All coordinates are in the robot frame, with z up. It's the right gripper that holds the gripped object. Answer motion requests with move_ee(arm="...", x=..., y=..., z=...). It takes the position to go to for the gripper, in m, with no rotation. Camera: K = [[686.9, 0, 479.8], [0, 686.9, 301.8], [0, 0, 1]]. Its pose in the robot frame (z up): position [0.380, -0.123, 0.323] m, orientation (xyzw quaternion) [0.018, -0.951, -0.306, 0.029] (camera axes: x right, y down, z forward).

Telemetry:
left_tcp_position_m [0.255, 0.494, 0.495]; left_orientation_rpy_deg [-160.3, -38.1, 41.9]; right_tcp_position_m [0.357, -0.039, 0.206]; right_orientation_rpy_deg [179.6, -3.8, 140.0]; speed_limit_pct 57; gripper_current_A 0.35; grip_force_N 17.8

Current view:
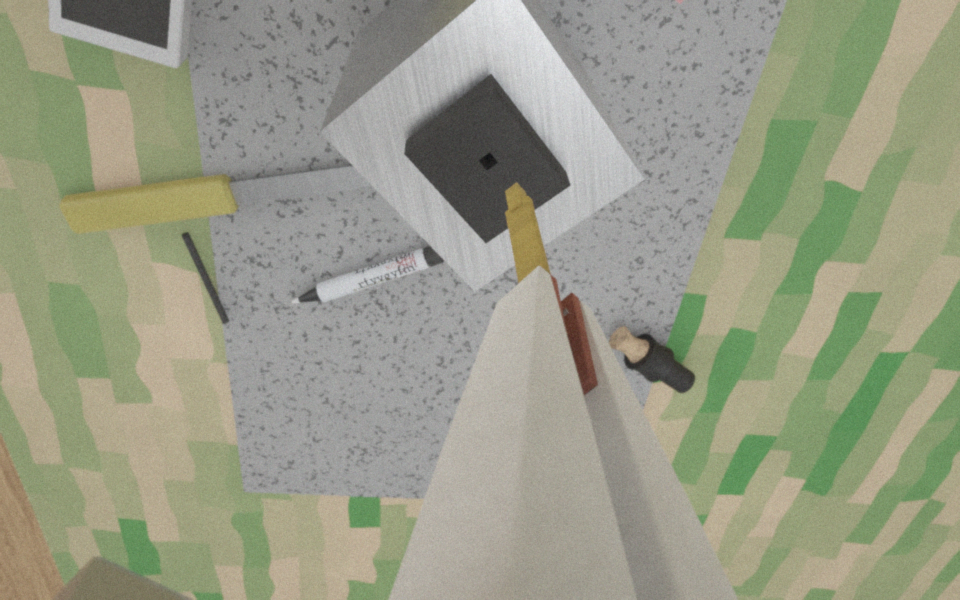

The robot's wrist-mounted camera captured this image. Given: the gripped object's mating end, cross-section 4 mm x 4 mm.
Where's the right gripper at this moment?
[0.357, -0.039, 0.206]
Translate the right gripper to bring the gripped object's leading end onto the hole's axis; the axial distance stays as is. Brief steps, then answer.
Now at [0.357, -0.039, 0.206]
Move by [0.005, 0.004, 0.000]
x: 0.357 + 0.005 = 0.362
y: -0.039 + 0.004 = -0.035
z: 0.206 + 0.000 = 0.206
So: move_ee(arm="right", x=0.362, y=-0.035, z=0.206)
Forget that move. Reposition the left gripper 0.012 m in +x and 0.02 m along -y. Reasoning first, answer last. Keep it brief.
Now at [0.255, 0.494, 0.495]
Move by [0.012, -0.020, 0.000]
x: 0.255 + 0.012 = 0.267
y: 0.494 - 0.020 = 0.474
z: 0.495 + 0.000 = 0.495
So: move_ee(arm="left", x=0.267, y=0.474, z=0.495)
